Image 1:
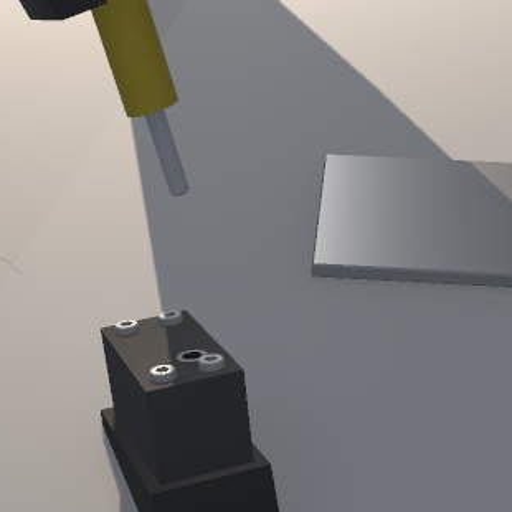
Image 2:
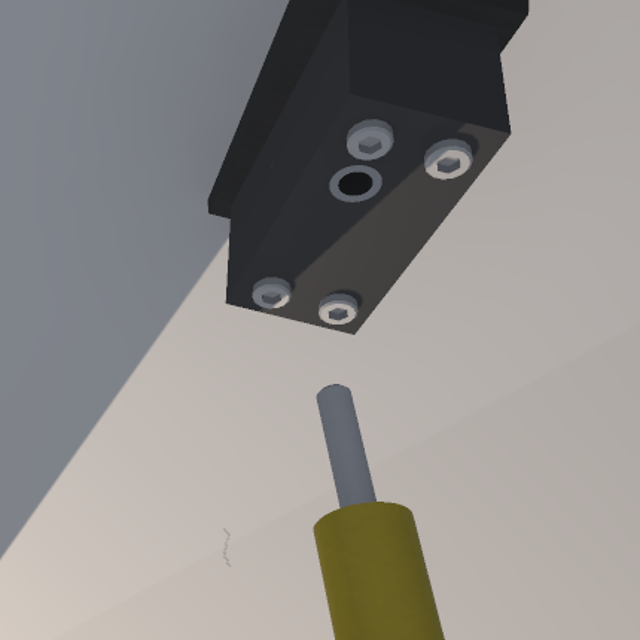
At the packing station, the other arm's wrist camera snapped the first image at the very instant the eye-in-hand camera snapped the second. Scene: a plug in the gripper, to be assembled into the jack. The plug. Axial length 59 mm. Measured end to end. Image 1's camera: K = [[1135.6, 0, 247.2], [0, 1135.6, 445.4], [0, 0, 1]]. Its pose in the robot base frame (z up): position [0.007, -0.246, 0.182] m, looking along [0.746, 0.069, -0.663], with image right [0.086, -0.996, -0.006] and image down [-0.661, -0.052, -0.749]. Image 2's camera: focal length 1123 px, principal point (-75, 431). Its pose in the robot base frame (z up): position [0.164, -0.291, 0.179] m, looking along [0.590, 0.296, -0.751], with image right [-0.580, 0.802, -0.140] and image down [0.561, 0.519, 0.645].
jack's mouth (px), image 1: (191, 355)
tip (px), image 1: (180, 193)
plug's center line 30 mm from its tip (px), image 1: (132, 46)
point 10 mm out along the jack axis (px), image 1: (186, 312)
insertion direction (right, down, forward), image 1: [0.10, 0.89, 0.44]
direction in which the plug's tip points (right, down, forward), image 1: [0.28, 0.83, 0.48]
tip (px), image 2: (332, 390)
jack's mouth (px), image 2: (355, 183)
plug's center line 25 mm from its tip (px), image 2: (375, 581)
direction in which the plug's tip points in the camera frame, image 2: [0.00, -0.85, 0.52]
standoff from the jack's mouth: 34.5 mm
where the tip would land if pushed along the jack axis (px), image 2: (330, 189)
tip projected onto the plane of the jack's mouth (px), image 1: (200, 350)

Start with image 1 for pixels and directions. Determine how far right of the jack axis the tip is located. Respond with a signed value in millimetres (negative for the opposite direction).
+2.0

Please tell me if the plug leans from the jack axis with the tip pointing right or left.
right

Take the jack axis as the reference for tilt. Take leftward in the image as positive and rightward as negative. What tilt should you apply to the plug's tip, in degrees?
11°

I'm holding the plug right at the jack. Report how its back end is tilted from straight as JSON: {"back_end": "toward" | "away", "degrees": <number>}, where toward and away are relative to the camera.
{"back_end": "toward", "degrees": 2}

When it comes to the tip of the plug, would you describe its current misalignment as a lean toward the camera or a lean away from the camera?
Away

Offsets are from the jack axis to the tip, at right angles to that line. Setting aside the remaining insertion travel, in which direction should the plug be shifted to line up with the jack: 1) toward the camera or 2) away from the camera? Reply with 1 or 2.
1

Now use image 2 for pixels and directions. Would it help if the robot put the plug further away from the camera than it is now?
No

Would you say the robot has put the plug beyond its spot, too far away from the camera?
Yes
